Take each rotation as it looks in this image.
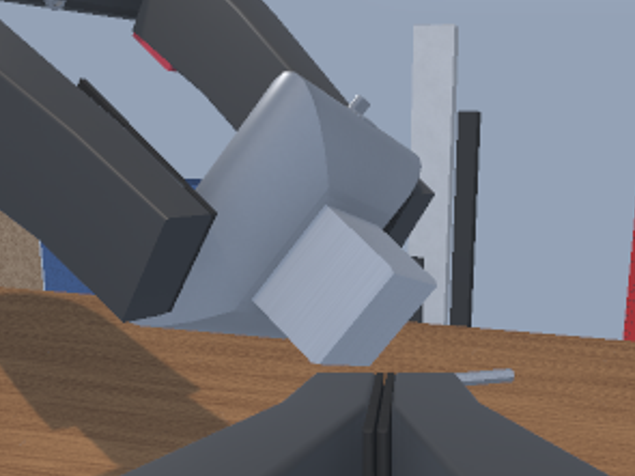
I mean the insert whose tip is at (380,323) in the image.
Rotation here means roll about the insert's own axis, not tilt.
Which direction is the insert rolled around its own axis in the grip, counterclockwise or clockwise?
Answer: Clockwise
